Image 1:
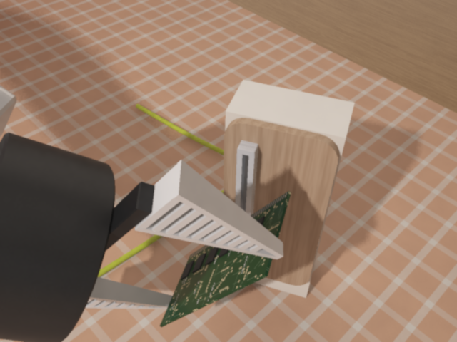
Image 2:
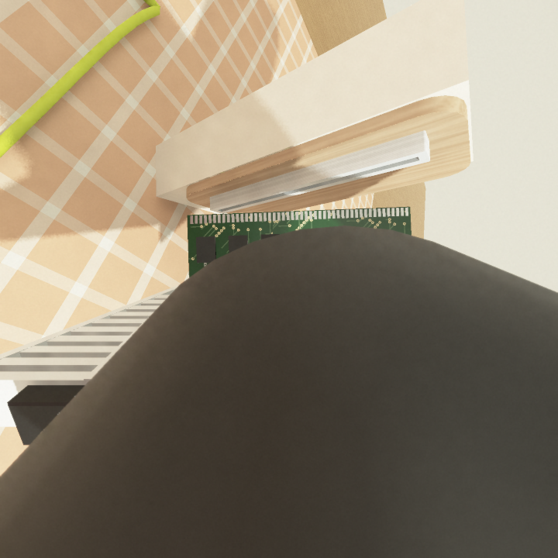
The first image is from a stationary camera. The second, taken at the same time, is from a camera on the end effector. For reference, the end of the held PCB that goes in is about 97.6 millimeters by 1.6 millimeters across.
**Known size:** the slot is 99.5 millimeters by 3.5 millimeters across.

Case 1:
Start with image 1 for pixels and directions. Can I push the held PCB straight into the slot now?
Not yet. Roll the held PCB 35° anticlockwise, as seen from its back end. Shift the held PCB 1.8 mm to the right and 1.0 mm further from the camera. Then push it straight in.
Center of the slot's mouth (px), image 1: x=242, y=216
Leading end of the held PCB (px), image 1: x=234, y=227
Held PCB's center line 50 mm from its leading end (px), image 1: x=206, y=303
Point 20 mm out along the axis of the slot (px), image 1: x=231, y=242
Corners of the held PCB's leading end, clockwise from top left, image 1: x=192, y=253, x=285, y=192, x=288, y=194, x=194, y=254
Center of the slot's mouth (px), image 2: x=297, y=190
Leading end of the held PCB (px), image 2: x=298, y=211
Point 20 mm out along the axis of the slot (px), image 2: x=298, y=234
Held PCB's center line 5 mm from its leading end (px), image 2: x=298, y=222
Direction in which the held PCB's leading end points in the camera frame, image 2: [-0.04, -1.00, 0.02]
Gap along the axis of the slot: 9.9 mm
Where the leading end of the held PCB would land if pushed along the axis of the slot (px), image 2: x=297, y=188
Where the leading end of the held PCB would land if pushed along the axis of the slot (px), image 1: x=239, y=214
